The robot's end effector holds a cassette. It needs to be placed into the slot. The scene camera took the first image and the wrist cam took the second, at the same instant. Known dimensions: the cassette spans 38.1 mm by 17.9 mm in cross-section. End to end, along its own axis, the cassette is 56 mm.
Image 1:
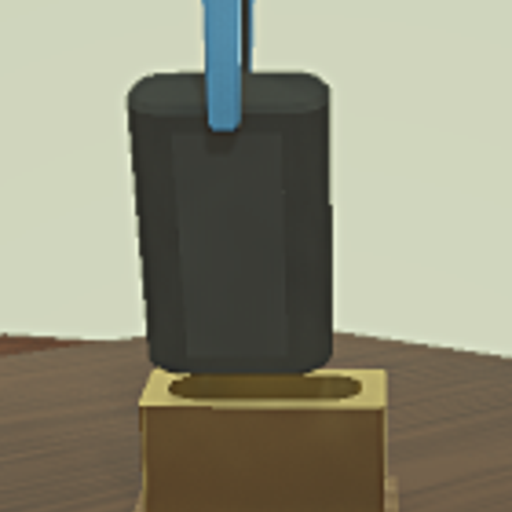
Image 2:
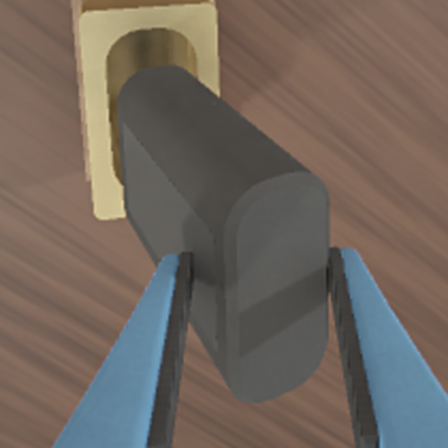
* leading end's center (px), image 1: (241, 355)
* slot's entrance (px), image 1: (265, 387)
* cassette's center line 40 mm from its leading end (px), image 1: (232, 171)
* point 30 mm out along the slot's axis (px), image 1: (263, 240)
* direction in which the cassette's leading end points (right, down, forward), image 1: [0.02, 0.75, 0.66]
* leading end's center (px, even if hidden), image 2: (158, 146)
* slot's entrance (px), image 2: (154, 113)
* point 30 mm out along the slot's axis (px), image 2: (164, 176)
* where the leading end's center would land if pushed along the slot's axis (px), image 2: (156, 133)
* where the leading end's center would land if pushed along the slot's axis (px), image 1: (241, 387)
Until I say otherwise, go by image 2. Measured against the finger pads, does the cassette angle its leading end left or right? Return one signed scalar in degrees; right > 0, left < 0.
-27
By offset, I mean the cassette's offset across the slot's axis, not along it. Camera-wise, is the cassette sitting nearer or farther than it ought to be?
farther
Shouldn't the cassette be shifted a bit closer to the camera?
Yes
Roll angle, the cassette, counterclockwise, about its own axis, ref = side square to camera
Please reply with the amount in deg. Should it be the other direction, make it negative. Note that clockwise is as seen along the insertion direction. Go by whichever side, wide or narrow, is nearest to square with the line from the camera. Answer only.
-32
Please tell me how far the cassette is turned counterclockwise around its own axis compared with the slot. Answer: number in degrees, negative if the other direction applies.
0
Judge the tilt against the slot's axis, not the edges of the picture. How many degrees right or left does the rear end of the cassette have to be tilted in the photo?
15° left.
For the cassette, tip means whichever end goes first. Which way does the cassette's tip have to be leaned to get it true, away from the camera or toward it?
Away
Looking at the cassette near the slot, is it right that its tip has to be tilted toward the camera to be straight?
No
